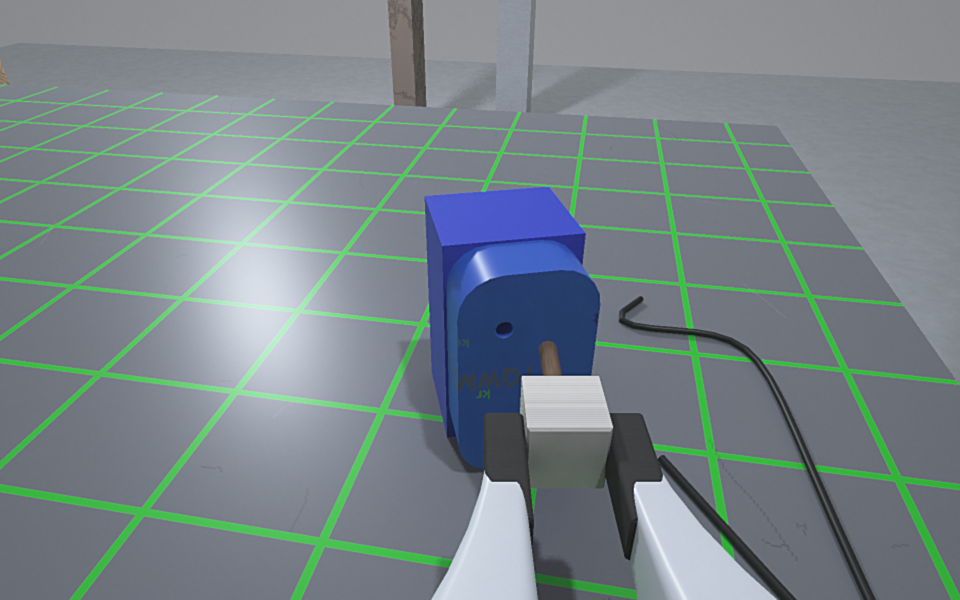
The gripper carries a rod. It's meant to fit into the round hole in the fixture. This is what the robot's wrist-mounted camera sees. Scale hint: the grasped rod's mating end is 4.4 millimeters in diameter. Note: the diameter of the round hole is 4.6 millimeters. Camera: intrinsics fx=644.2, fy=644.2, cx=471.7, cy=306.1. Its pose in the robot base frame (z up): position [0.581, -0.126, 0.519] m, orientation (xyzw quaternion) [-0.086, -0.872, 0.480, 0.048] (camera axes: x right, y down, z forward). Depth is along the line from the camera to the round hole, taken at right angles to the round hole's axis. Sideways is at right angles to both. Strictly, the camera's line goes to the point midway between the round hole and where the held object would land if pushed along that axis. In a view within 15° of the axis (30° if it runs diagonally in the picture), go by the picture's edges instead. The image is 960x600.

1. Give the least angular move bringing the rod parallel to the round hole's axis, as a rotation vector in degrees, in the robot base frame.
[-1, 0, 11]
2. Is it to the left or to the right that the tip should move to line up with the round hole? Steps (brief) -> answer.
Tip at (547, 348), round hole at (504, 330)
Gap along the axis ≈ 16.0 mm
Pushed straight in, it lands at (530, 313)
Its miss has a component of 30.0 px to the right
Scale that way ≈ 3.77 px/mm
Offset = 30.0 / 3.77 = 8.0 mm
=> left
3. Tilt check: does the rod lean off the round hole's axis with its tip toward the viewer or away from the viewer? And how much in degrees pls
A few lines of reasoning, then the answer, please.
Tip at (547, 348)
30 mm back along its center line: (562, 433)
If it were straight, that would be at (590, 432)
The difference has a component of 9.1 px toward the viewer
At about 3.38 px/mm, that's 9.1 / 3.38 = 2.7 mm
Its back end leans asin(2.7 / 30) = 5° that way, so its tip points away from the viewer
=> 5° away
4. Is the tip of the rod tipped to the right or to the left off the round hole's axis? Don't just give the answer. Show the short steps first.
Tip at (547, 348)
30 mm back along its center line: (562, 433)
If it were straight, that would be at (590, 432)
The difference has a component of 25.5 px to the left
At about 4.89 px/mm, that's 25.5 / 4.89 = 5.2 mm
Its back end leans asin(5.2 / 30) = 10° that way, so its tip points to the right
=> right
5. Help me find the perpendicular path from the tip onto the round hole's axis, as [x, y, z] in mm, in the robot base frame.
[6.8, 0.0, -4.4]
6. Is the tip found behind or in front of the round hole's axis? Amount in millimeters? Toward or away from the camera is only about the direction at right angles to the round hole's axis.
1.4 mm in front
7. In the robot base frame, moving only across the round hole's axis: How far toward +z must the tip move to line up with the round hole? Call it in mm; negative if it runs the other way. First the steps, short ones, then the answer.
Move to the right ≈ -8.0 mm, along [-0.92, 0.00, 0.39]
Move away from the viewer ≈ 1.4 mm, along [-0.39, 0.00, -0.92]
z: -8.0 × 0.39 + 1.4 × -0.92 = -4.4 mm
=> -4.4
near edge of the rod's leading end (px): (544, 341)
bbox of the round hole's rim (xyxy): [496, 322, 513, 337]
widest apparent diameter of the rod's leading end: 18 px
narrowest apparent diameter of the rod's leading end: 14 px
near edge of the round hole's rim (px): (501, 323)
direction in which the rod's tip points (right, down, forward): [0.00, -0.52, 0.85]
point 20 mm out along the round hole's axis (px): (524, 376)
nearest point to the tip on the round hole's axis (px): (520, 366)
